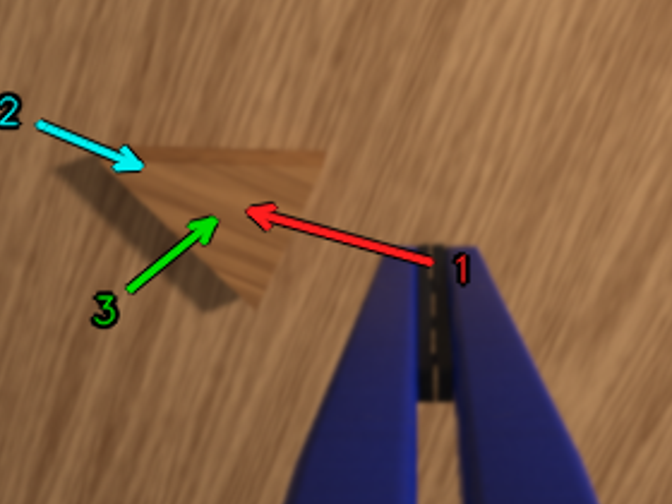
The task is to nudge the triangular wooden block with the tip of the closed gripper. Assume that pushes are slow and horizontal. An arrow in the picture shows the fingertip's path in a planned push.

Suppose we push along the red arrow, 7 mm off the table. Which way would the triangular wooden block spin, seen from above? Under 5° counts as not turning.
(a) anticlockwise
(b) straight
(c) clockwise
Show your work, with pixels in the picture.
The push goes from [430, 261] to [251, 211].
In the picture, it goes mostly left.
The center of mass is at [231, 205].
The push's line passes through the center of mass.
Pushing left, through the center of mass, slides it with almost no turn.
Answer: b
